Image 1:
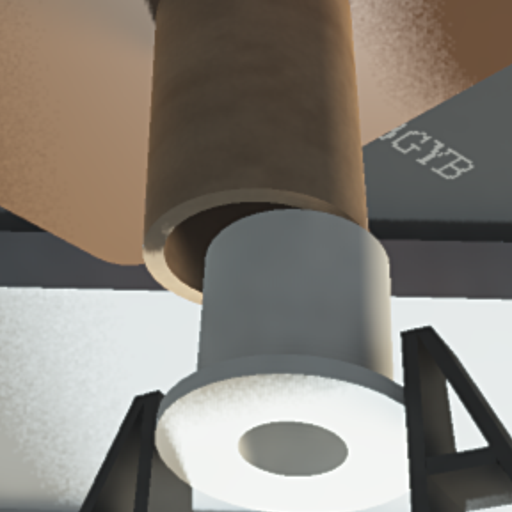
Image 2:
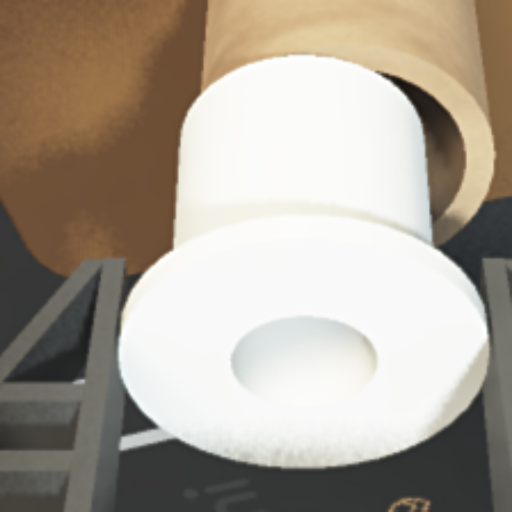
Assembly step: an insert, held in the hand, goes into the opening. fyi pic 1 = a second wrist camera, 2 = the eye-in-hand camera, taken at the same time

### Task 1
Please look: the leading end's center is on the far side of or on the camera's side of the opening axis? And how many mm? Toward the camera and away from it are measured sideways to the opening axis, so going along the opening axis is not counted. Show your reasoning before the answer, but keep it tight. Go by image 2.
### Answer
Image 2: leading end at (302, 147), opening at (345, 165)
Image 1: leading end at (296, 267), opening at (255, 255)
Let g be the gap along the axis, d the offset away from image 2's camera, and s the offset to the right in image 2
s ≈ -3.4 mm
In image 2 it looks -1.5 mm out along the axis: 0.64 g + 0.76 d + 0.02 s = -1.5
In image 1 it looks 1.3 mm out along the axis: 0.84 g - 0.48 d + 0.26 s = 1.3
Solving: g = 1.0 mm, d = -2.8 mm
=> camera's side, 2.8 mm
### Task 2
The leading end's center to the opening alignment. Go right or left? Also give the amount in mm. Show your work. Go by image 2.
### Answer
Leading end at (302, 147), opening at (345, 165)
Gap along the axis ≈ 1.0 mm
Pushed straight in, it lands at (302, 139)
Its miss has a component of 42.6 px left
Scale that way ≈ 12.72 px/mm
Offset = 42.6 / 12.72 = 3.3 mm
=> right, 3.3 mm
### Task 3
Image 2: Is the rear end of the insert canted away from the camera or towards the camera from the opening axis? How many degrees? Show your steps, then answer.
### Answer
Leading end at (302, 147)
20 mm back along its center line: (304, 350)
If it were straight, that would be at (302, 333)
The difference has a component of 18.0 px away from the camera
At about 10.04 px/mm, that's 18.0 / 10.04 = 1.8 mm
Its rear end leans asin(1.8 / 20) = 5° that way, so its leading end points towards the camera
=> away, 5 degrees
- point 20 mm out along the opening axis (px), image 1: (257, 433)
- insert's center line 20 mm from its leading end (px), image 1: (292, 439)
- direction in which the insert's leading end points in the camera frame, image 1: [0.11, -0.71, 0.69]
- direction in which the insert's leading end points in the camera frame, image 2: [-0.01, -0.74, 0.67]
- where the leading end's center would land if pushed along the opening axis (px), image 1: (296, 259)
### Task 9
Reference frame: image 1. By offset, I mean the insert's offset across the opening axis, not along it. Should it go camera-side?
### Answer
Yes.
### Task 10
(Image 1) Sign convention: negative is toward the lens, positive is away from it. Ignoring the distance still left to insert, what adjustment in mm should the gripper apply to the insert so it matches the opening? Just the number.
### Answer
-0.8
